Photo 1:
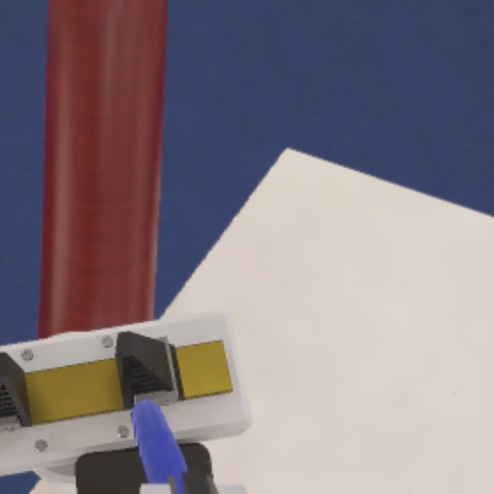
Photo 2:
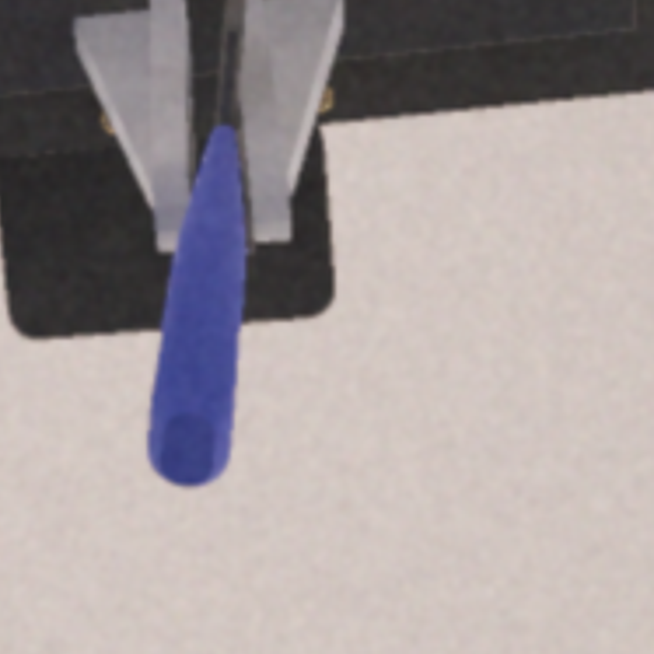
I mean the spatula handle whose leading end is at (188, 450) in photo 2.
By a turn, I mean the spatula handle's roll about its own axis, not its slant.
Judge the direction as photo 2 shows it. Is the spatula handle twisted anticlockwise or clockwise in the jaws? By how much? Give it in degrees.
Clockwise, 10°
